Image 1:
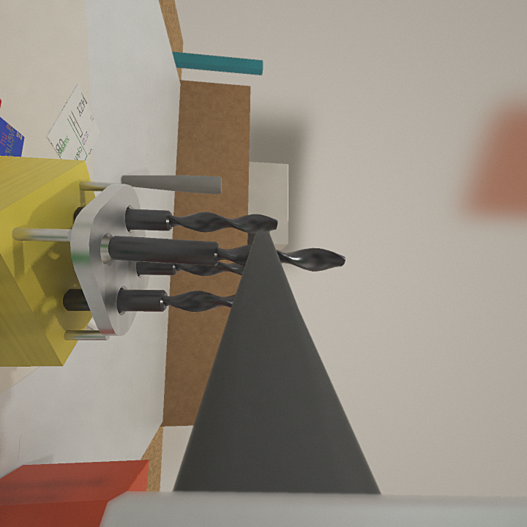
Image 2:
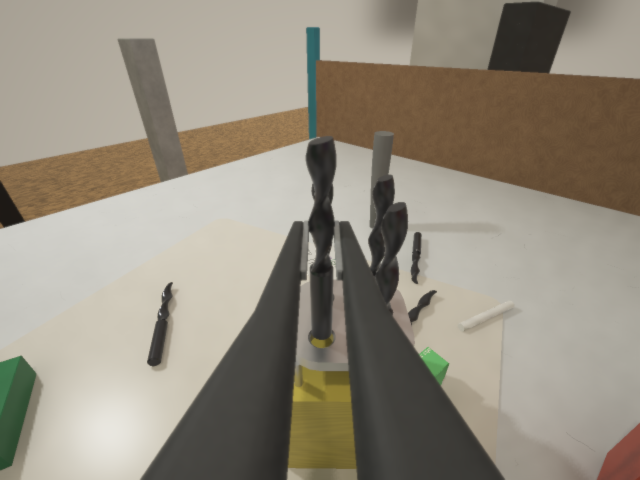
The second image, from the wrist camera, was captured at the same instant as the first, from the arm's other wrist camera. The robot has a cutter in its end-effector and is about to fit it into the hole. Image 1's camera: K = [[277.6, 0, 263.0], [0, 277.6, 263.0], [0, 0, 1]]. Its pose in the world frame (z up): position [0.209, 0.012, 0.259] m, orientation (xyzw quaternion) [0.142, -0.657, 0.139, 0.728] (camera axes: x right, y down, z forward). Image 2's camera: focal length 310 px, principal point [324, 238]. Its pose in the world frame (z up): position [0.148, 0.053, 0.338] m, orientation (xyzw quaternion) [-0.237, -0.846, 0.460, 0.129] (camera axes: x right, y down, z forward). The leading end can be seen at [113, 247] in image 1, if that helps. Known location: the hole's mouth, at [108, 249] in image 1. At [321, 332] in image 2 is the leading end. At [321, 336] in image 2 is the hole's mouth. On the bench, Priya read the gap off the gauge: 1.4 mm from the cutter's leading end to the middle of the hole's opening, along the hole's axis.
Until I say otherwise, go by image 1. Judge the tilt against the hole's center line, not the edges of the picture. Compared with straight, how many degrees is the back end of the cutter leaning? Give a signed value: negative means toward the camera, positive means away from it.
-2.6°

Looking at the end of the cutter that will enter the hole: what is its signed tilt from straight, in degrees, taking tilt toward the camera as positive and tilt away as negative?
-2.6°

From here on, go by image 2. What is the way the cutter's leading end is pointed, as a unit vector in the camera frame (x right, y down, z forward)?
[0.00, 0.81, 0.59]

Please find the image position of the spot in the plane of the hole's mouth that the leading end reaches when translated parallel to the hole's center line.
[321, 334]

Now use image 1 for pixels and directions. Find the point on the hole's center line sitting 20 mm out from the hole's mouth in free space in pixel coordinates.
[154, 251]

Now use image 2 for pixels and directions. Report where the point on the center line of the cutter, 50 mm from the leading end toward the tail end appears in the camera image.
[321, 262]

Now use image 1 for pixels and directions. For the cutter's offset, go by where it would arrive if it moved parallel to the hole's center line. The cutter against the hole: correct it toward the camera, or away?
toward the camera

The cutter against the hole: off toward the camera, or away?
away

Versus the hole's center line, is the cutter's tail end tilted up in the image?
No

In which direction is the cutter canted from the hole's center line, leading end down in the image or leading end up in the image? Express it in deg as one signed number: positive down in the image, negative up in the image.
-1.8

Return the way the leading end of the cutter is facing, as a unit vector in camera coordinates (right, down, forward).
[-1.00, -0.06, -0.05]

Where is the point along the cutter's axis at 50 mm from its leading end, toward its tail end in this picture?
[224, 254]

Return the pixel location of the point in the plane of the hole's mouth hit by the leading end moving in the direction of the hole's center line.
[109, 247]

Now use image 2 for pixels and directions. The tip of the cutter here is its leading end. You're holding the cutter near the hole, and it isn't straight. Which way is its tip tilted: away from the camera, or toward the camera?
away

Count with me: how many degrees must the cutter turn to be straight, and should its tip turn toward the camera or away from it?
3.2 degrees, toward the camera.

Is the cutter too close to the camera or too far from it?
Too far

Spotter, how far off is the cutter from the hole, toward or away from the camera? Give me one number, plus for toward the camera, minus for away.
-1.6 mm
